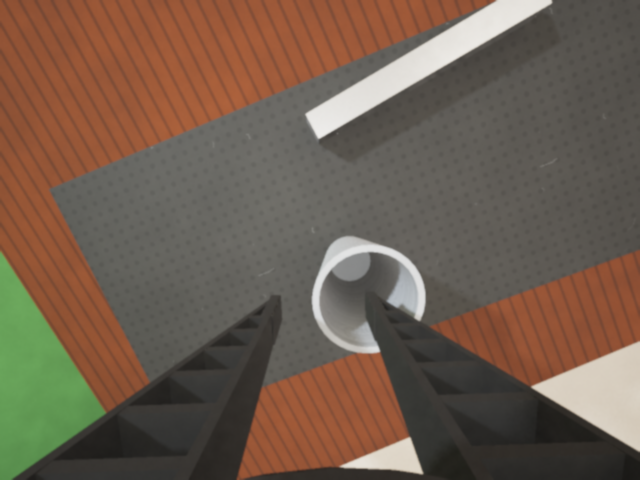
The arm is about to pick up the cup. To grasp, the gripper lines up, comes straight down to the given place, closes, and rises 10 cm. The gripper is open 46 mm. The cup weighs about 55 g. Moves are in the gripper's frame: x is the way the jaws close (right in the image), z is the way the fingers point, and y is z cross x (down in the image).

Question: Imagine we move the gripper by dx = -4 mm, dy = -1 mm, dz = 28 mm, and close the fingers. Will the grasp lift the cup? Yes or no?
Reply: Yes

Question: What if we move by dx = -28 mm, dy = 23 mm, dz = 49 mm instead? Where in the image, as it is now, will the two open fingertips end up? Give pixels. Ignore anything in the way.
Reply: (253, 313) and (316, 310)

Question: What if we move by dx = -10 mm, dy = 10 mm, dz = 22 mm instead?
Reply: (270, 310) and (343, 308)

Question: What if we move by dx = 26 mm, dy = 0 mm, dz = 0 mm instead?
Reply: (329, 306) and (412, 302)

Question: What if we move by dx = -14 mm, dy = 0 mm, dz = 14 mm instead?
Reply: (262, 299) and (338, 297)

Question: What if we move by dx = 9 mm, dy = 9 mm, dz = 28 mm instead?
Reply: (301, 303) and (371, 301)

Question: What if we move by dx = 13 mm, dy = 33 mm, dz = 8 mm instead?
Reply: (308, 354) and (385, 351)

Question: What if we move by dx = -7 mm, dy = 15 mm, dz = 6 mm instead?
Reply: (273, 328) and (352, 325)

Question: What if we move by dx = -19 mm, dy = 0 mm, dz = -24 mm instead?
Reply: (234, 328) and (332, 325)
